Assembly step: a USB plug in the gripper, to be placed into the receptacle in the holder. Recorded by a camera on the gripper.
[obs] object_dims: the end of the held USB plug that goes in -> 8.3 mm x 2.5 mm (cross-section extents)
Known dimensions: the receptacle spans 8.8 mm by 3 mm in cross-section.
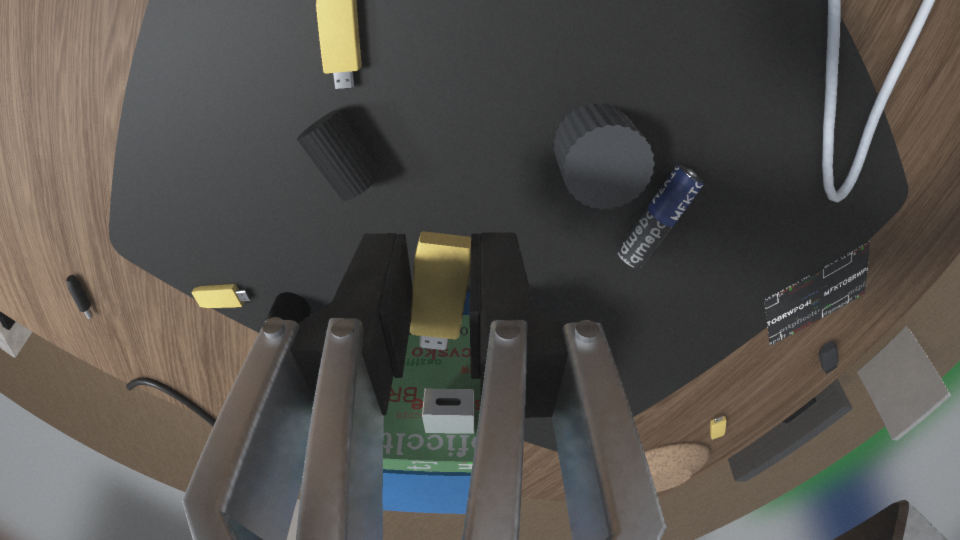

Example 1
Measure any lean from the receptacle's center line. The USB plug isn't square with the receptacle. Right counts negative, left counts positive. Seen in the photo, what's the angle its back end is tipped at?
-8°

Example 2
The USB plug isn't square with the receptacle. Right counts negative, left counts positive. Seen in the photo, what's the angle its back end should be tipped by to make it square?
8°

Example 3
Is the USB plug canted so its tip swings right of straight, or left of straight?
Left

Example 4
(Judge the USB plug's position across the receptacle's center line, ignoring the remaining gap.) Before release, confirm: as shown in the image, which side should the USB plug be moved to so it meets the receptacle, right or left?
Right

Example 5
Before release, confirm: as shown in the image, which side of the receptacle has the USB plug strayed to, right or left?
Left

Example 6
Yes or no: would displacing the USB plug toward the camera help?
Yes

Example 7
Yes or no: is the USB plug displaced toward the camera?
No

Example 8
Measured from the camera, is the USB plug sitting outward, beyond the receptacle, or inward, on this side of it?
Outward
